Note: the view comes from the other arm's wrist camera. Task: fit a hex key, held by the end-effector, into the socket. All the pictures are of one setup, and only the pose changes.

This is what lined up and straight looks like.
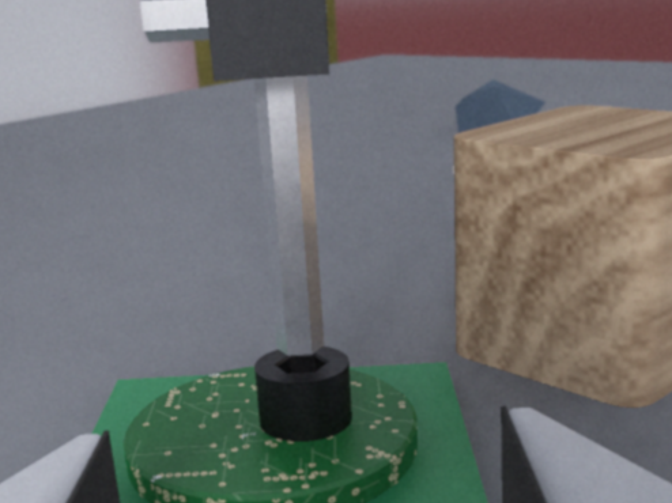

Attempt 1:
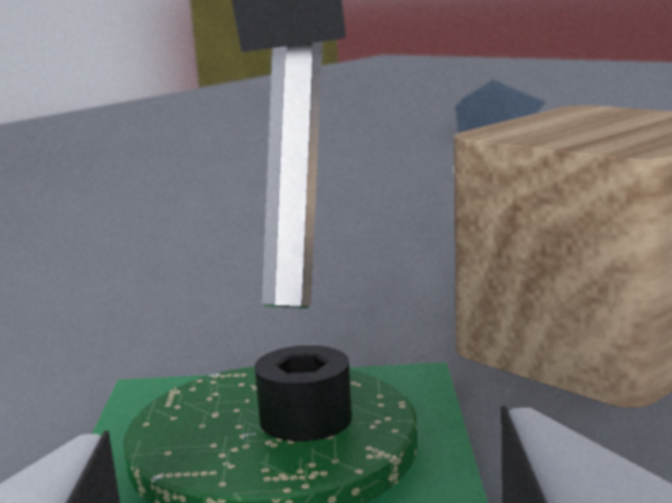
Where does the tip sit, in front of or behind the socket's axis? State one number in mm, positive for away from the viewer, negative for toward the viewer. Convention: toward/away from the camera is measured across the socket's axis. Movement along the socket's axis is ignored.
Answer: -1
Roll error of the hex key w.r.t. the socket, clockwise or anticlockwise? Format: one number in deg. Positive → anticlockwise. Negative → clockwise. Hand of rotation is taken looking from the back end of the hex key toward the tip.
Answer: 7
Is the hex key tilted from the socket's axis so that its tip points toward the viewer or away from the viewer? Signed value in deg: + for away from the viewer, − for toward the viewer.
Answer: -20
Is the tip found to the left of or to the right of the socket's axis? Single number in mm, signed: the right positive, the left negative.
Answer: -2
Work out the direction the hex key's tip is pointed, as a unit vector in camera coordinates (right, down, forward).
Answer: [-0.04, 1.00, 0.03]

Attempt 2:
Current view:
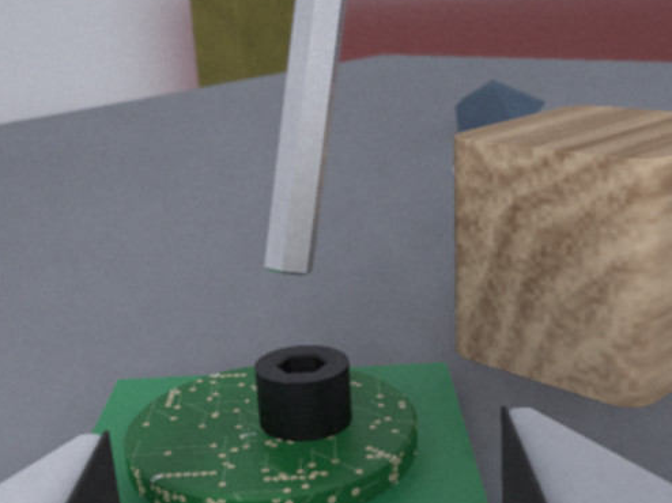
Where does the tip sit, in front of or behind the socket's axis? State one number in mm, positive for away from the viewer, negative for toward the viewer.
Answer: -2
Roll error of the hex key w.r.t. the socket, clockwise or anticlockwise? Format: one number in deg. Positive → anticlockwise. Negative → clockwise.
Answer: 16
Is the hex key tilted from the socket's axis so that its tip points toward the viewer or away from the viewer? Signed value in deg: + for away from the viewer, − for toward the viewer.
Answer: -11
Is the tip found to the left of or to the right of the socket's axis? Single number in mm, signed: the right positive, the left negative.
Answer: -1
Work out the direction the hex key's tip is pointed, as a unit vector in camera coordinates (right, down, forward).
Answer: [-0.13, 0.98, 0.17]

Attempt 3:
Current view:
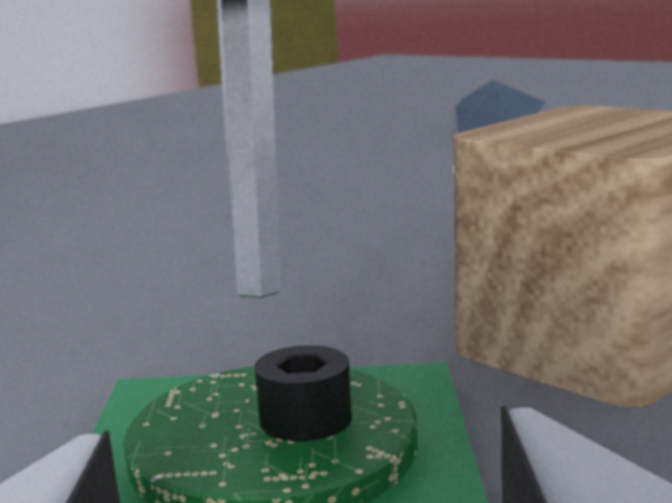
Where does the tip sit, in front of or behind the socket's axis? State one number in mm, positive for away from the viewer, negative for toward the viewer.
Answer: -3
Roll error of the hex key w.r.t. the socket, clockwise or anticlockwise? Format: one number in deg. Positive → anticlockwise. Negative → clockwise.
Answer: -17
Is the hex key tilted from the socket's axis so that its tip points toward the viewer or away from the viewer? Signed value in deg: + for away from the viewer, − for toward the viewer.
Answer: -1
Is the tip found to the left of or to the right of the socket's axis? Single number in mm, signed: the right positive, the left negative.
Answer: -6
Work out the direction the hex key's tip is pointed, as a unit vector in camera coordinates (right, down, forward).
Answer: [0.02, 0.94, 0.34]

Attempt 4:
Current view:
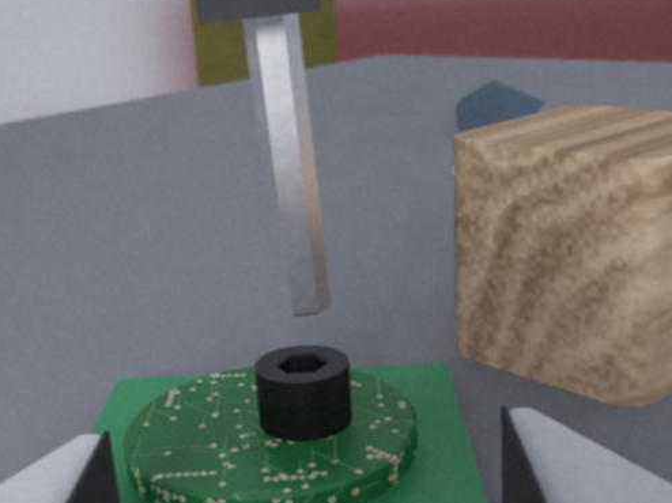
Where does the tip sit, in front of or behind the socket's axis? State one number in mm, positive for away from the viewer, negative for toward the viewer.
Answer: -3
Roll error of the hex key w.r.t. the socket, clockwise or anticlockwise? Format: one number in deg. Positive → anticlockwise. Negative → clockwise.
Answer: 0
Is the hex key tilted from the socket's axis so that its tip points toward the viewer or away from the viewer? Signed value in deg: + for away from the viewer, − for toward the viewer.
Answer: 0
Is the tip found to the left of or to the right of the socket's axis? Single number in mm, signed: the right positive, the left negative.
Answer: 1
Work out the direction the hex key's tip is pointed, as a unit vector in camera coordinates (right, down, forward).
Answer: [0.11, 0.93, 0.36]

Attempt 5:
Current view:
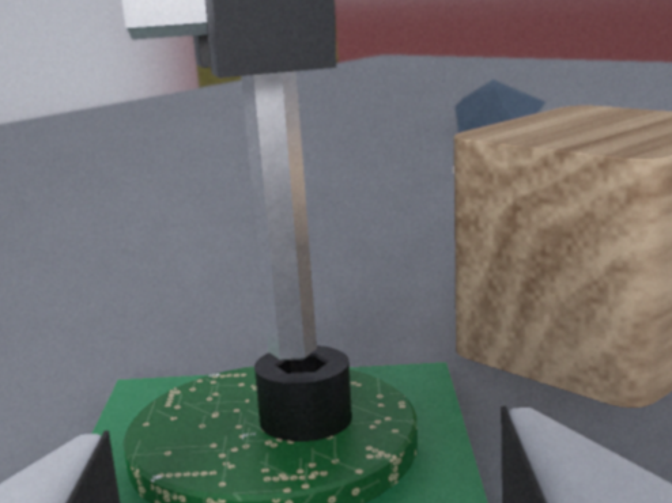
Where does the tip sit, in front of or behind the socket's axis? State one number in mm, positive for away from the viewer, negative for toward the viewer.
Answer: -4
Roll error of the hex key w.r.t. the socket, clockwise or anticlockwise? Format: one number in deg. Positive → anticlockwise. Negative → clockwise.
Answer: 1
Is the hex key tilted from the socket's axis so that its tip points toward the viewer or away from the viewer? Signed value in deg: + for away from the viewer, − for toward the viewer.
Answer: 1
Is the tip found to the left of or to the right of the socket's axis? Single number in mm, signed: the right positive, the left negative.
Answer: -1
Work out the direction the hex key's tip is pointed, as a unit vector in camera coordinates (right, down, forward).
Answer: [0.07, 0.92, 0.38]

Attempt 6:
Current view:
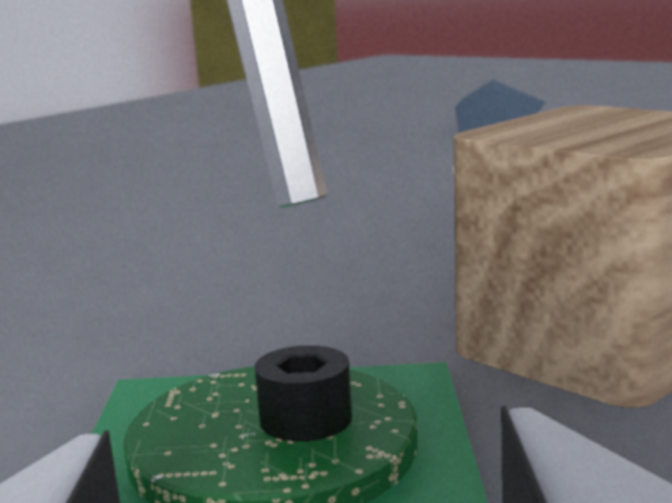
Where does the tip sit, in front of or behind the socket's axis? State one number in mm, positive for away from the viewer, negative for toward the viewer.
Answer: -3
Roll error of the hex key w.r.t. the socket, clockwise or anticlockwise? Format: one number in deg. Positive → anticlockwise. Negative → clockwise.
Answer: 9
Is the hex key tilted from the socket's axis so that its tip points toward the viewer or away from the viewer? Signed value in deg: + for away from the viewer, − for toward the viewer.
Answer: -11
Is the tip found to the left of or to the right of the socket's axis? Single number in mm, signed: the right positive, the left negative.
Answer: 2
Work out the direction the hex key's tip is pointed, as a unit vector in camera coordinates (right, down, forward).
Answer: [0.23, 0.96, 0.17]

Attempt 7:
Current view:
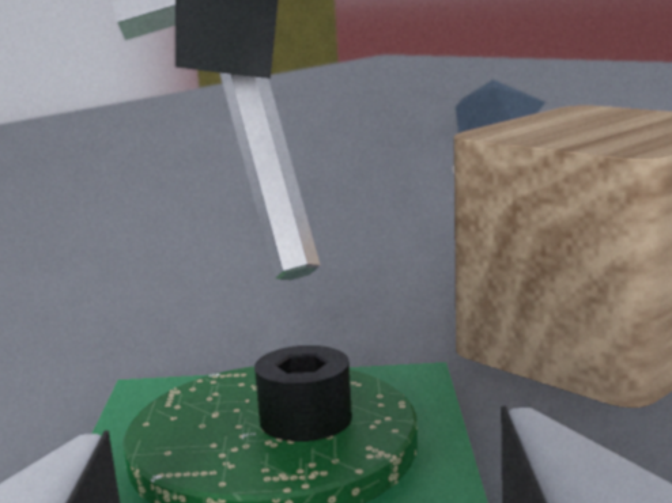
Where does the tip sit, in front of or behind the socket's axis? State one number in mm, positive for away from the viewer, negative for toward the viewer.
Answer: 7
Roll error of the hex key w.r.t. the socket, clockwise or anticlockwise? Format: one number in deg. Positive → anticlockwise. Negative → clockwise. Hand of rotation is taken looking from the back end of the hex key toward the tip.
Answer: 0
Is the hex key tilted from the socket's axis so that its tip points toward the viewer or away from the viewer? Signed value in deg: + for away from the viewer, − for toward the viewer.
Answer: -32
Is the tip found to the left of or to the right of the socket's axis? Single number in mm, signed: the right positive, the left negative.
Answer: 0
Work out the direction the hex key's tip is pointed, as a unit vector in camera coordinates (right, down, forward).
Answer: [0.26, 0.95, -0.18]
